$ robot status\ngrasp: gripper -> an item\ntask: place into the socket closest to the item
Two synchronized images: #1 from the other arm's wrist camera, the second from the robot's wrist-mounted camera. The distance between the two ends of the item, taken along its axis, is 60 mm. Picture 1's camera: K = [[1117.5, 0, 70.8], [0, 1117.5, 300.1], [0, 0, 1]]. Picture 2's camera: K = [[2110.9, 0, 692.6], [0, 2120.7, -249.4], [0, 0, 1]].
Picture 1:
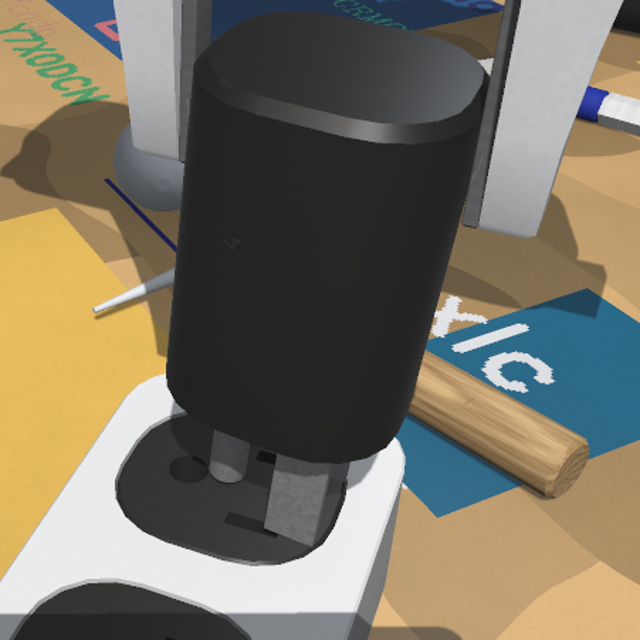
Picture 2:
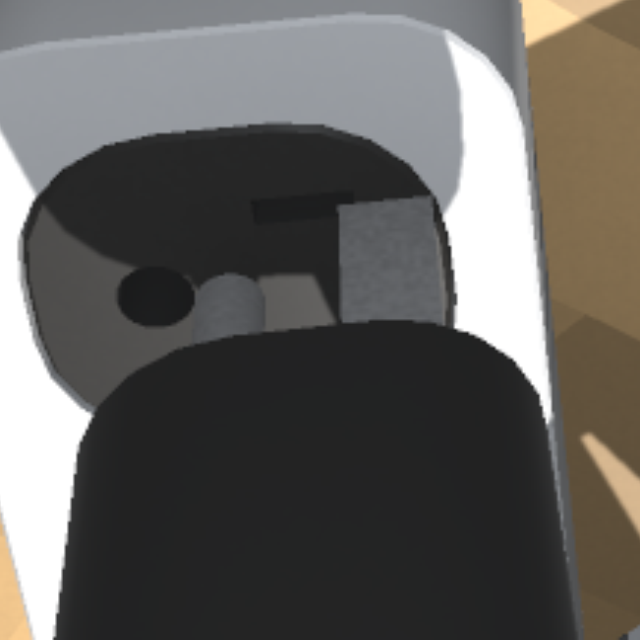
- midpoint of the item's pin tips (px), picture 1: (268, 488)
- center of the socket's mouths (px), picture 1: (230, 481)
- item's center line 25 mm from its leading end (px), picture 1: (295, 338)
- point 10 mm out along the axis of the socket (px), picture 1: (233, 424)
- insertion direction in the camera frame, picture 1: [0.04, 0.82, 0.57]
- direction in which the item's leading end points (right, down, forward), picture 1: [-0.02, 0.80, 0.60]
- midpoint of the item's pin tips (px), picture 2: (316, 288)
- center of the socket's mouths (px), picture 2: (241, 288)
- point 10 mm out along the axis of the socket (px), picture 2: (226, 390)
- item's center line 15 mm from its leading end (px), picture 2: (318, 445)
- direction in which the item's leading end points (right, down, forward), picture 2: [-0.17, -0.43, 0.89]
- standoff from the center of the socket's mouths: 1 mm
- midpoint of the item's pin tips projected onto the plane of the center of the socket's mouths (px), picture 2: (317, 280)
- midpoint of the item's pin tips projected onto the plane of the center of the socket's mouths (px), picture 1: (268, 492)
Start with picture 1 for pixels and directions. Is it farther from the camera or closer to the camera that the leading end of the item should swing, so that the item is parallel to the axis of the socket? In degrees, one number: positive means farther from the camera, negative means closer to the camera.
-1.5
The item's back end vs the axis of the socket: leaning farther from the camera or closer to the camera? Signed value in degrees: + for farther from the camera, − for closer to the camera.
-1.5
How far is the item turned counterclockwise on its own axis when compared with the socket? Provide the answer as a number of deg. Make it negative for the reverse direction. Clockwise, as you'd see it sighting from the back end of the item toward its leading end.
-3.0
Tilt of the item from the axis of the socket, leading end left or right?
left
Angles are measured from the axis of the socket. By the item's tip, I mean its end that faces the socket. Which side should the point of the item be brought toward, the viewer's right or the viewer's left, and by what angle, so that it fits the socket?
The viewer's right, 3.9°
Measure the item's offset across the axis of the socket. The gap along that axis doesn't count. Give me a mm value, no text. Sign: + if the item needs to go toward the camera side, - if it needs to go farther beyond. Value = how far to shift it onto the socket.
-1
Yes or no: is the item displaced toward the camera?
Yes
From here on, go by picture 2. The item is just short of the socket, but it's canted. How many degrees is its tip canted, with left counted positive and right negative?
+4.1°
